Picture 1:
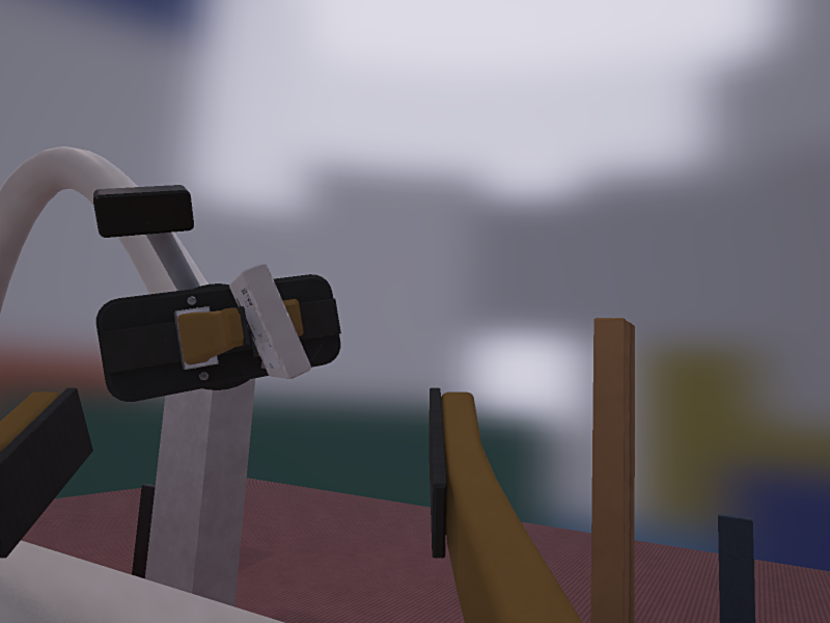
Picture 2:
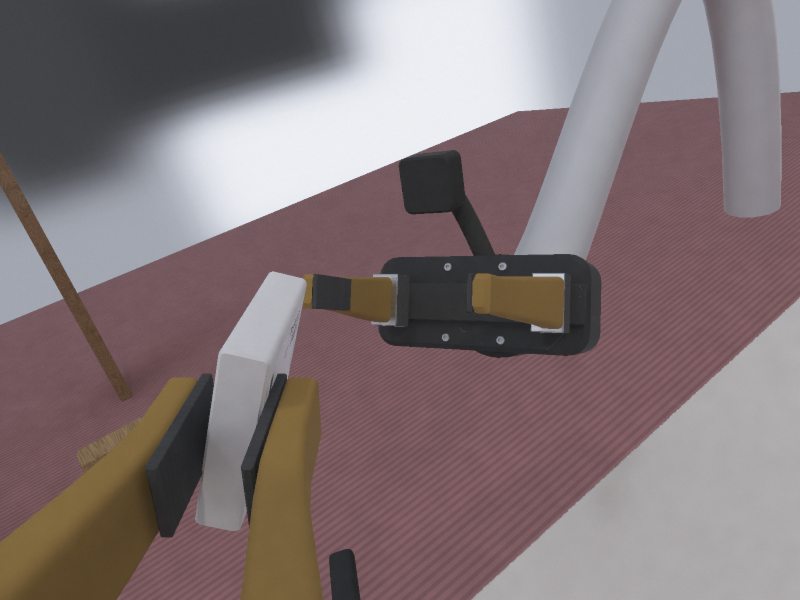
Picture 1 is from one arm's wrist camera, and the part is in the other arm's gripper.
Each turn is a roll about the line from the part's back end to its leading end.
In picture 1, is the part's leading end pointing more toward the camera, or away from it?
Toward
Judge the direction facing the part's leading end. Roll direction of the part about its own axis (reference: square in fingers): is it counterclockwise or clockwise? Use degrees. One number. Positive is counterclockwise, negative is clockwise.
14
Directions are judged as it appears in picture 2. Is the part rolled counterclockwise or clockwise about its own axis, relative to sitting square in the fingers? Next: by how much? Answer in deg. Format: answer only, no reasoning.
Clockwise, 14 degrees
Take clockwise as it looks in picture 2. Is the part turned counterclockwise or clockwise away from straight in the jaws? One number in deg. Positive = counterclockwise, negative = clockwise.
-14
